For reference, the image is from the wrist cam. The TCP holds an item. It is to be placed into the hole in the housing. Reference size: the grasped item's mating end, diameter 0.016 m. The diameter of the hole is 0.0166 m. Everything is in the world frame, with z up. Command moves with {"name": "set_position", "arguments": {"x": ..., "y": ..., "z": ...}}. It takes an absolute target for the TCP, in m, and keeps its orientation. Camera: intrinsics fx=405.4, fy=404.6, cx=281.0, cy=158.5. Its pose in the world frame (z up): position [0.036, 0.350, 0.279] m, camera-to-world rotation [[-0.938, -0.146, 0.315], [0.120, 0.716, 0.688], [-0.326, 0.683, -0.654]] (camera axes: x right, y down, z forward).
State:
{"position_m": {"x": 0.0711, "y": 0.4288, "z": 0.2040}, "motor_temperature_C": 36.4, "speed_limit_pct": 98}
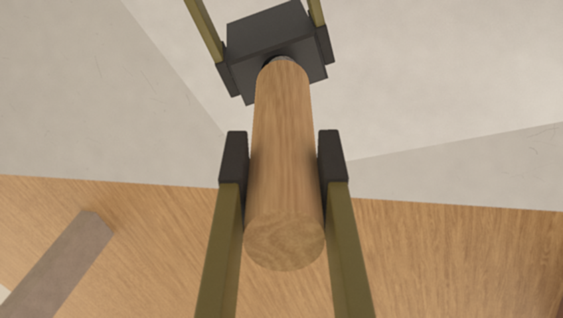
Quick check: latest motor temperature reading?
36.4 C
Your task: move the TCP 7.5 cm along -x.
{"name": "set_position", "arguments": {"x": -0.0039, "y": 0.4288, "z": 0.2040}}
